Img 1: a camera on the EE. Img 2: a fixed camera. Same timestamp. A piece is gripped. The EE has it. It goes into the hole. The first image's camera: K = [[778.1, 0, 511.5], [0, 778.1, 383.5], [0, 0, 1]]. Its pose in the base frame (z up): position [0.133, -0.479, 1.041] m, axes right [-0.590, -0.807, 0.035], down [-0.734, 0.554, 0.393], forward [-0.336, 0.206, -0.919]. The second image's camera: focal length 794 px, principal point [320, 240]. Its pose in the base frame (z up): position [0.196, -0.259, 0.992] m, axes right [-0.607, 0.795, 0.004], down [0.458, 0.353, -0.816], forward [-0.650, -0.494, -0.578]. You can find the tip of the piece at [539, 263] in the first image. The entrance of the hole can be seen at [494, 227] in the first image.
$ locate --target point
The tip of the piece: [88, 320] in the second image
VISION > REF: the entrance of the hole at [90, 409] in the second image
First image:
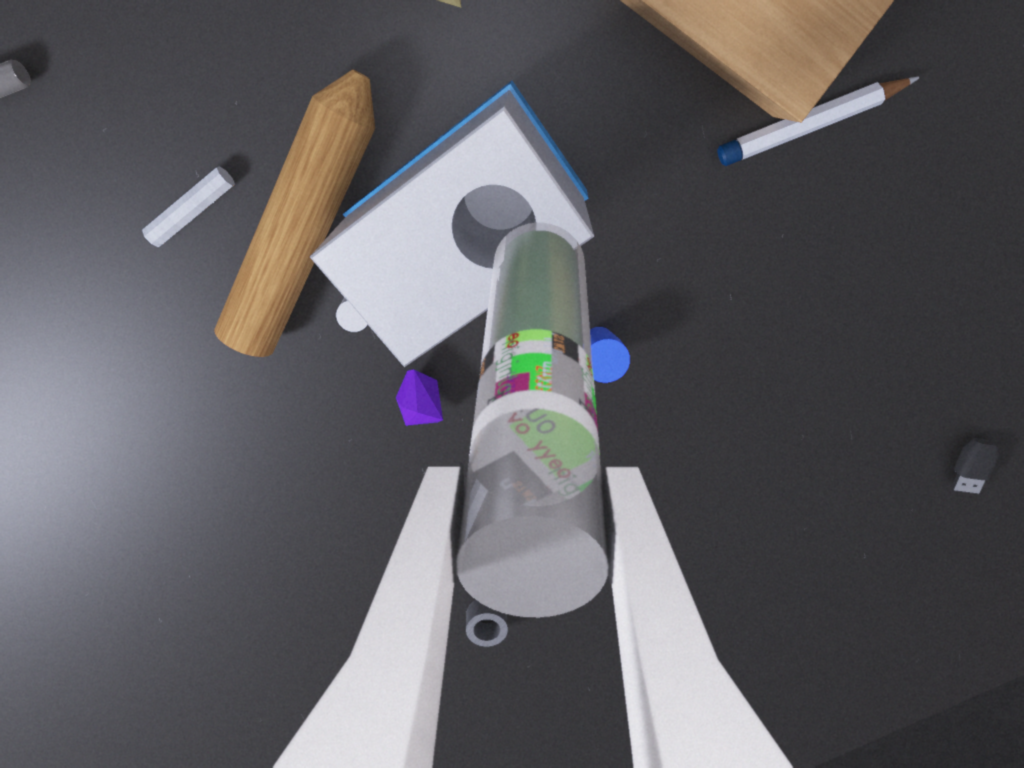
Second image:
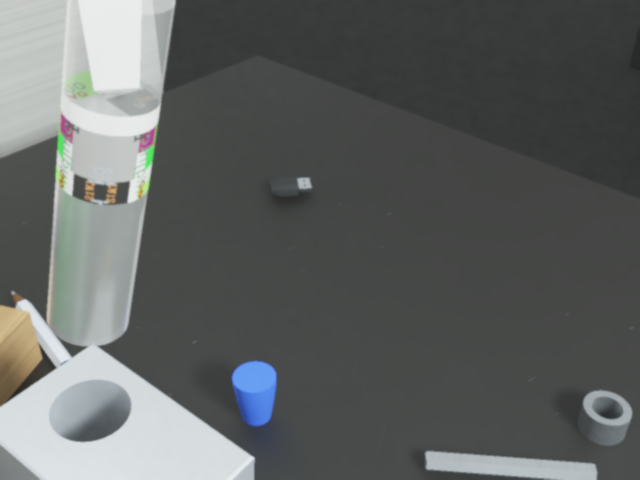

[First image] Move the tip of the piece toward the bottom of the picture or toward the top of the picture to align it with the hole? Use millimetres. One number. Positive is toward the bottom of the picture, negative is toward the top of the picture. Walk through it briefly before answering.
Tip at [539, 263], hole at [494, 227]
Gap along the axis ≈ 30.2 mm
Pushed straight in, it lands at [538, 237]
Its miss has a component of 9.8 px toward the bottom of the picture
Scale that way ≈ 2.84 px/mm
Offset = 9.8 / 2.84 = 3.5 mm
Answer: -3.5

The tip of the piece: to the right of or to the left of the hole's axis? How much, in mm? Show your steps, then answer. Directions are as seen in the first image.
Tip at [539, 263], hole at [494, 227]
Gap along the axis ≈ 30.2 mm
Pushed straight in, it lands at [538, 237]
Its miss has a component of 44.5 px right
Scale that way ≈ 2.88 px/mm
Offset = 44.5 / 2.88 = 15.5 mm
Answer: Right, 15.5 mm

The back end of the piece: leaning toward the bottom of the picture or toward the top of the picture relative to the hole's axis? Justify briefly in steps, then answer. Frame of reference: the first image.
Tip at [539, 263]
50 mm back along its center line: [537, 352]
If it were straight, that would be at [540, 320]
The difference has a component of 33.4 px toward the bottom of the picture
At about 3.59 px/mm, that's 33.4 / 3.59 = 9.3 mm
Its back end leans asin(9.3 / 50) = 11° that way, so its tip points toward the top of the picture
Answer: Down

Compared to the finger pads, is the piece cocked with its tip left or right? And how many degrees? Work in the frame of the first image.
Right, 1°

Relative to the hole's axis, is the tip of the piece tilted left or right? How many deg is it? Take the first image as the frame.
Right, 1°
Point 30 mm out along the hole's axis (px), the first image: [489, 251]
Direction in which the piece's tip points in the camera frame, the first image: [0.04, -0.59, 0.80]
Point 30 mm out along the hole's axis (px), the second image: [80, 352]
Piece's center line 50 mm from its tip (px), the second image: [100, 207]
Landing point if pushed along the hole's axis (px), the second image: [97, 377]
